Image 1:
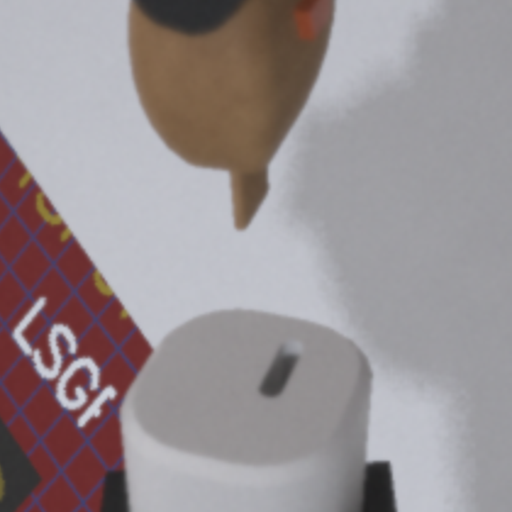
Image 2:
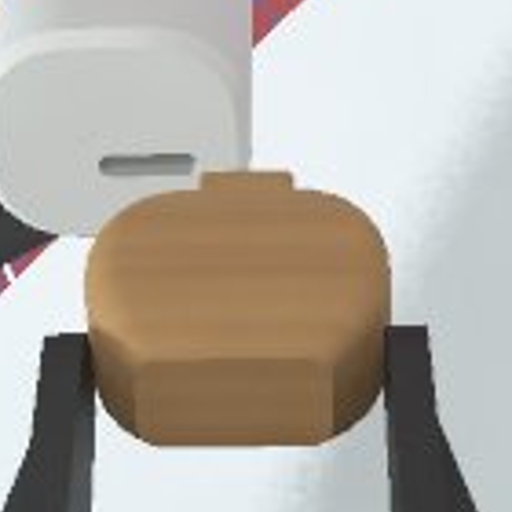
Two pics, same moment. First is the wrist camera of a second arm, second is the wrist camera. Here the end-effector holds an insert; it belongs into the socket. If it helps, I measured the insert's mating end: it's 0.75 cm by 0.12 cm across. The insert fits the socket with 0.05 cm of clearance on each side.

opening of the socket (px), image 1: x=281, y=368
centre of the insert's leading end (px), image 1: x=252, y=209
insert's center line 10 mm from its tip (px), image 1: x=244, y=112
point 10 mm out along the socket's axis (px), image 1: x=282, y=279
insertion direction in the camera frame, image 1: [0.01, 0.74, 0.67]
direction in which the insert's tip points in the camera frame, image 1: [0.07, 0.74, 0.67]
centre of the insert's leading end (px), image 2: x=246, y=176
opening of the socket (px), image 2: x=148, y=165
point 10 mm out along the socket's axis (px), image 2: x=142, y=233
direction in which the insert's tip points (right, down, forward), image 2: [0.04, -0.57, 0.82]
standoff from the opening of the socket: 10.7 mm
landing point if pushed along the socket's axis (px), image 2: x=247, y=104
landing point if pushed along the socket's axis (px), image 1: x=252, y=302
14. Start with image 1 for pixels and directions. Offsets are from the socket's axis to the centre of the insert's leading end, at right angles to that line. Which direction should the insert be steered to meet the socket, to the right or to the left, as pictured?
It should be steered to the right.
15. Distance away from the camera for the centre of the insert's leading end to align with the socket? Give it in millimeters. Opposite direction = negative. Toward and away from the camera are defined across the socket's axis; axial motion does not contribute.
-10.1
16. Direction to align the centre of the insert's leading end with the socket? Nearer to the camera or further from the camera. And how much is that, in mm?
10.1 mm nearer
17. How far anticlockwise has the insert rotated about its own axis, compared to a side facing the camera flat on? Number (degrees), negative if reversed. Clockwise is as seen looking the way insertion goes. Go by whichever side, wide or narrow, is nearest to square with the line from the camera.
-21.3
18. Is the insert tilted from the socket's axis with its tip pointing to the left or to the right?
right
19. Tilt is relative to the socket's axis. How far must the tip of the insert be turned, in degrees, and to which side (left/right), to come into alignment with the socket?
3.3 degrees, left
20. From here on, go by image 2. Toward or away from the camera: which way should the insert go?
Away from the camera
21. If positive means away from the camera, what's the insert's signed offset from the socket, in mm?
-6.6 mm
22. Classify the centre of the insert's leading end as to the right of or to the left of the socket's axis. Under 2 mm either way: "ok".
right
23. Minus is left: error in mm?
8.1 mm
